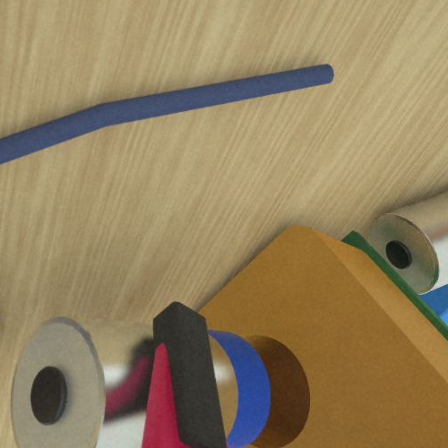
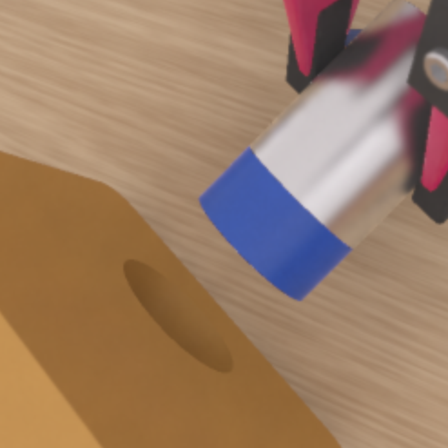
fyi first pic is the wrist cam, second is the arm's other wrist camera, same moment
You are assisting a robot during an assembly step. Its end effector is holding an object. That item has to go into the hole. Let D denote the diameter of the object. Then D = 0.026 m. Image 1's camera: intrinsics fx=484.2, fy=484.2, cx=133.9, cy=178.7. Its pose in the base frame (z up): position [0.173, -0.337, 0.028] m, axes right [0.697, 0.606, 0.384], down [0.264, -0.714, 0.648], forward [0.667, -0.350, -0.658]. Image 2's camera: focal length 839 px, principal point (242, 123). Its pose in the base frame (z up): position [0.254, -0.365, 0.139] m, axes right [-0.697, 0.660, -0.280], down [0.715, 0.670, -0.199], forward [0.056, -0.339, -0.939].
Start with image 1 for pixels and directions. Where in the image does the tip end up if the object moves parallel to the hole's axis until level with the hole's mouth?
(260, 386)
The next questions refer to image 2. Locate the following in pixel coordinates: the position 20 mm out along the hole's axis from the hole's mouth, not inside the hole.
(256, 235)
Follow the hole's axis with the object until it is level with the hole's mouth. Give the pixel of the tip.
(182, 316)
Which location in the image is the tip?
(249, 248)
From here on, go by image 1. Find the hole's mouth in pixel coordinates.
(260, 389)
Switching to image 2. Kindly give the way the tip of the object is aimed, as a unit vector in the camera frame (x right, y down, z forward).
[-0.70, 0.72, 0.06]
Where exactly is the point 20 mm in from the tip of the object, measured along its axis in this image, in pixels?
(328, 169)
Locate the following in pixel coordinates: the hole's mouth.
(179, 314)
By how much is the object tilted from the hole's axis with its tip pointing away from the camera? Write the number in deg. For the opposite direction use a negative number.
0
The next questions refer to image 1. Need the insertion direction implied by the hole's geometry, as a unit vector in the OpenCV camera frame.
[0.70, 0.26, 0.67]
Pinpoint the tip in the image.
(222, 388)
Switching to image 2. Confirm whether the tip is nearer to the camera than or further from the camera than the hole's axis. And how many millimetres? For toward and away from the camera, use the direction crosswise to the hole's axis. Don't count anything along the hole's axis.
Further, 0.4 mm
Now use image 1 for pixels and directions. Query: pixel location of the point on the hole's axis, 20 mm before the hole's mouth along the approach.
(215, 392)
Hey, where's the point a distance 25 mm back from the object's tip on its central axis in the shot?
(151, 390)
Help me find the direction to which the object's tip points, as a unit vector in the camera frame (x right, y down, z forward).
[0.70, 0.26, 0.67]
